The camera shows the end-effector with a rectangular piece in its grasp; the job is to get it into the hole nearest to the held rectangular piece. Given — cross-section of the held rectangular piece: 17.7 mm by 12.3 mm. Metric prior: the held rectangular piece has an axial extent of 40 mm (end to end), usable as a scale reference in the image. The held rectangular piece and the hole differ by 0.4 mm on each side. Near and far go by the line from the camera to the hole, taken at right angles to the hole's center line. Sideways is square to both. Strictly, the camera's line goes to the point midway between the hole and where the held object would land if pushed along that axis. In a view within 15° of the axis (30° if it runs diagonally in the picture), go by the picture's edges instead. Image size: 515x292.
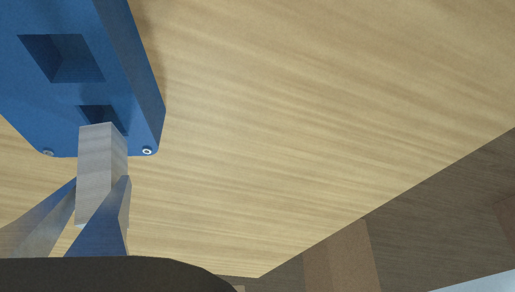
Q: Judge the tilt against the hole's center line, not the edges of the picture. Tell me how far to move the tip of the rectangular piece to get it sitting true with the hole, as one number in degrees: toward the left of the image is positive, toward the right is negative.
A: -14.0°
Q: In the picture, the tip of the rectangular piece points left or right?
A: left
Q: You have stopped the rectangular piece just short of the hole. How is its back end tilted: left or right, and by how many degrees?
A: Right, 14.0°
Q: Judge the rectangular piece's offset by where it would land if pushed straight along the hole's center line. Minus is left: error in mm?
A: 2.2 mm
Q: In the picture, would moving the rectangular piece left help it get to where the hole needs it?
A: Yes
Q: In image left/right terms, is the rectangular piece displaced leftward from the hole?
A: No
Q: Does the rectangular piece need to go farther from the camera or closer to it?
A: Closer to the camera, by 1.6 mm.
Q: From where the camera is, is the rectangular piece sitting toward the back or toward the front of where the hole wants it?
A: back
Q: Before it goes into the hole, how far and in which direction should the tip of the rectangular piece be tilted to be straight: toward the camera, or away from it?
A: 3.2° away from the camera
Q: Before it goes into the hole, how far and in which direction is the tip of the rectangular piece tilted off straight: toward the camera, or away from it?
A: 3.2° toward the camera
